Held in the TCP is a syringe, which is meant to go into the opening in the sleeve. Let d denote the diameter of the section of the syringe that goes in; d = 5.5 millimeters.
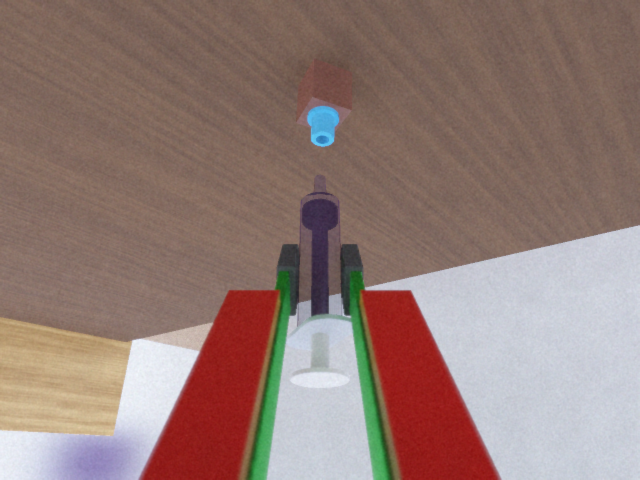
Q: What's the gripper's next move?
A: Tilt the syringe's back end 7 degrees further from the camera, pivoting on its tip. Move the syringe 7.7 mm further from the camera. Then push it straight in.
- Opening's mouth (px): (322, 139)
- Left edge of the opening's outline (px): (315, 139)
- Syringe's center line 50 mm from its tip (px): (320, 285)
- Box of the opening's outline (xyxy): [315, 135, 329, 143]
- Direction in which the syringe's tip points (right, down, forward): [0.00, -0.85, 0.53]
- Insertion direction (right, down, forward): [0.03, -0.91, 0.42]
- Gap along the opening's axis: 25.5 mm
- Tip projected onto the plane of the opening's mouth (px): (321, 129)
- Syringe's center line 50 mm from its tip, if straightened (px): (315, 291)
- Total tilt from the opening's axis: 7 degrees
